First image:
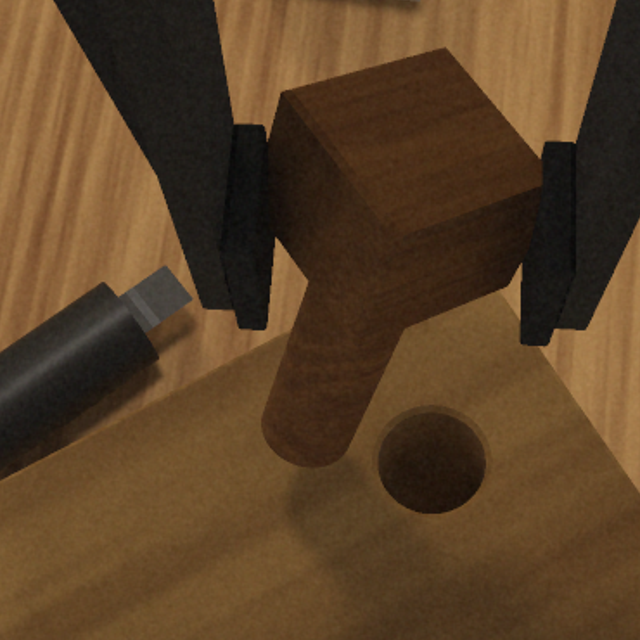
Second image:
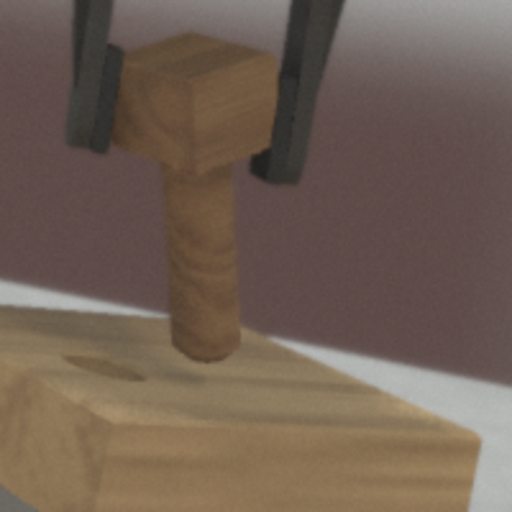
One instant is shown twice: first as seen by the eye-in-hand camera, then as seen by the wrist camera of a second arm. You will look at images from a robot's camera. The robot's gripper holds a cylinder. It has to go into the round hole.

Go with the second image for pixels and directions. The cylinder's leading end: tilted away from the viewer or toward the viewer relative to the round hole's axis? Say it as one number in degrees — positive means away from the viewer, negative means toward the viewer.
15

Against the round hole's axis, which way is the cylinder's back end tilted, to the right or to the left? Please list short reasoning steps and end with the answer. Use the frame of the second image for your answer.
Leading end at (206, 352)
30 mm back along its center line: (195, 149)
If it were straight, that would be at (249, 143)
The difference has a component of 51.8 px to the left
At about 7.42 px/mm, that's 51.8 / 7.42 = 7.0 mm
Its back end leans asin(7.0 / 30) = 13° that way, so its leading end points to the right
Answer: Left
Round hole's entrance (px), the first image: (431, 460)
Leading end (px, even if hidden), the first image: (303, 436)
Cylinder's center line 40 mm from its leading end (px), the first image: (412, 169)
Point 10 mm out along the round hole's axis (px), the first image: (432, 425)
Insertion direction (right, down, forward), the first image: [0.03, 0.37, 0.93]
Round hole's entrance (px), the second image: (104, 365)
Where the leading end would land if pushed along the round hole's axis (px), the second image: (199, 387)
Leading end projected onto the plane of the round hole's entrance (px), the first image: (307, 453)
